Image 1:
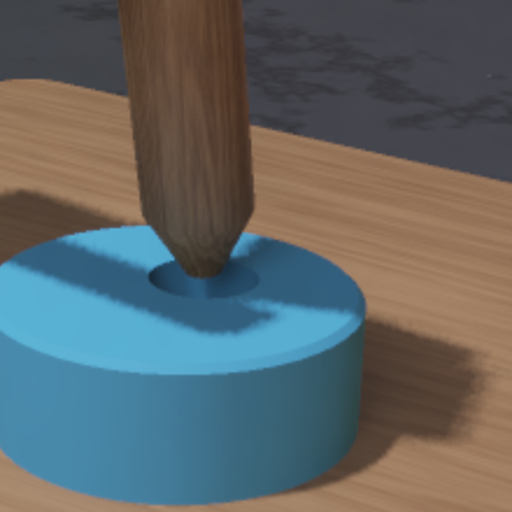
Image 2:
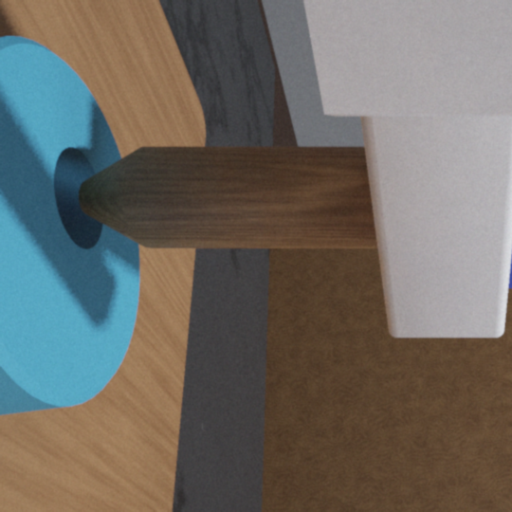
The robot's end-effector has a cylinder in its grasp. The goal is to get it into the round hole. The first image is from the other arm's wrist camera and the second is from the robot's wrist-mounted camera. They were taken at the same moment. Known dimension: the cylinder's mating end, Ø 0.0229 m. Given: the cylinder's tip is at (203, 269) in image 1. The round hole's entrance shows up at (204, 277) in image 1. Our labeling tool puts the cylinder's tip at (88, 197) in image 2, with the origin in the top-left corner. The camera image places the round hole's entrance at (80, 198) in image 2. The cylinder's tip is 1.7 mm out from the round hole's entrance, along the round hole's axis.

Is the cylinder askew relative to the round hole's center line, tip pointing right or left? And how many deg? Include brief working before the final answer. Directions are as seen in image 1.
Tip at (203, 269)
50 mm back along its center line: (182, 28)
If it were straight, that would be at (206, 20)
The difference has a component of 23.3 px left
At about 5.34 px/mm, that's 23.3 / 5.34 = 4.4 mm
Its tail end leans asin(4.4 / 50) = 5° that way, so its tip points right
Final answer: Right, 5°
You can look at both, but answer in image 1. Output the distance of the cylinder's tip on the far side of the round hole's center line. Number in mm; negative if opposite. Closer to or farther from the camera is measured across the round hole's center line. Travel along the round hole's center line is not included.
0.0
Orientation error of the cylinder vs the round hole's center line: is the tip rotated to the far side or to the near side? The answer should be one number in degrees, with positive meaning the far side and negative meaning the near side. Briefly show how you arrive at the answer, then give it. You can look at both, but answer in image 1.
If it were straight, the cylinder would be seen about 69° from end-on
It's seen about 63° from end-on
Its tail end leans 69 - 63 = 6° to the near side, so its tip points to the far side
Final answer: +6
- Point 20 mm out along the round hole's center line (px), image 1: (204, 183)
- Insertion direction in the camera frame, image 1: [-0.07, 0.85, 0.52]
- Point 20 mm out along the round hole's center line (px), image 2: (171, 189)
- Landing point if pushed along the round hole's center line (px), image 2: (80, 198)
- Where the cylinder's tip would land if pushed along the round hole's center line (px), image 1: (203, 277)
